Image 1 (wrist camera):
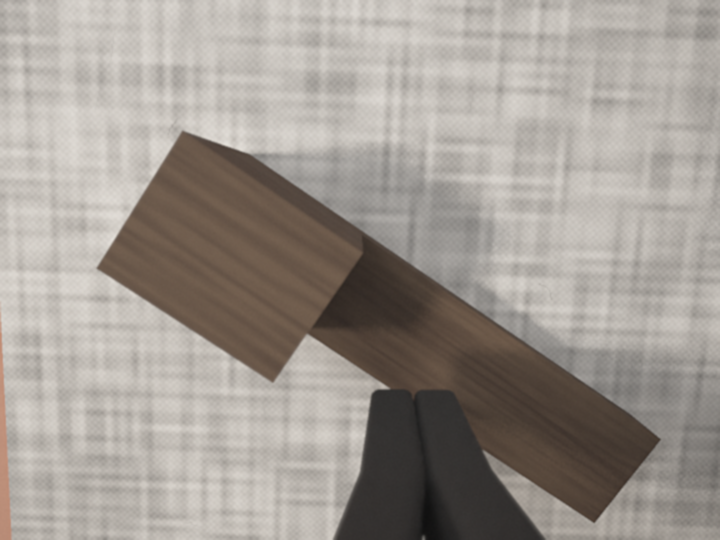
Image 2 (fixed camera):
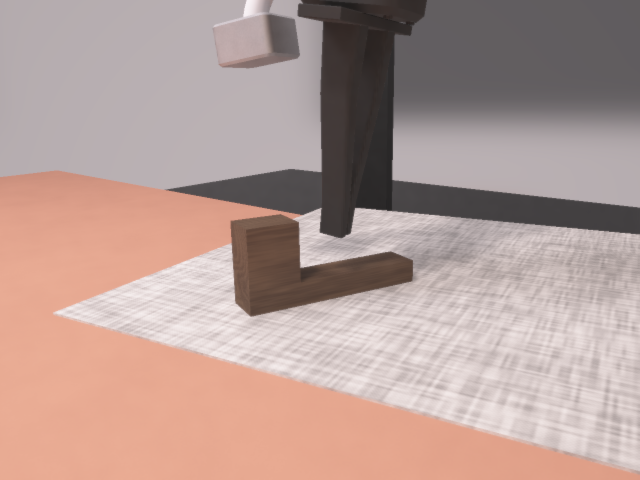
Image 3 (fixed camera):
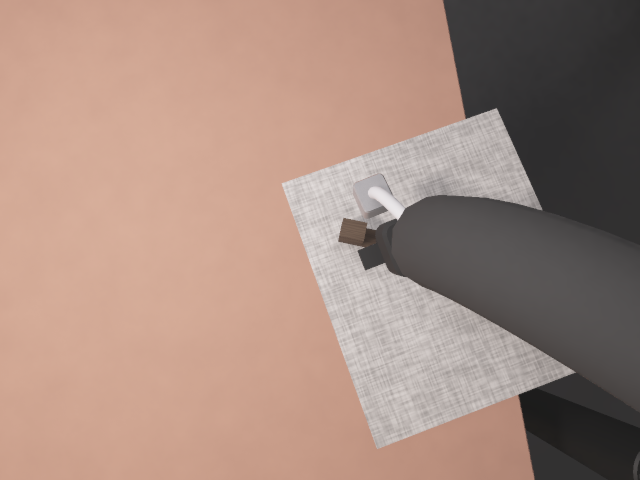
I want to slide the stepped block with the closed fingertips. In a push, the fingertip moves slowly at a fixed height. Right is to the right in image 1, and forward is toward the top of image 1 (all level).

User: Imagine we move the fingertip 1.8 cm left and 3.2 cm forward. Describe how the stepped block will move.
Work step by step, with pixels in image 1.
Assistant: The push goes from [411, 427] to [312, 251].
In image 1, it goes mostly up.
The center of mass is at [360, 305]. Projected to the push's height, it's at [360, 331].
The push's line passes through the center of mass.
Pushing up, through the center of mass, slides it with almost no turn.
Answer: It slides along with almost no turn.

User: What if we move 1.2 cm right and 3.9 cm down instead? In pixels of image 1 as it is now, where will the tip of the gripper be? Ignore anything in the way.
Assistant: [445, 363]

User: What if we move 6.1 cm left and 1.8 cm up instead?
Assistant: [16, 477]

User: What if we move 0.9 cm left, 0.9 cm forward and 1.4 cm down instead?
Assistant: [363, 358]

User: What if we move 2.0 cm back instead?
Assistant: [410, 530]
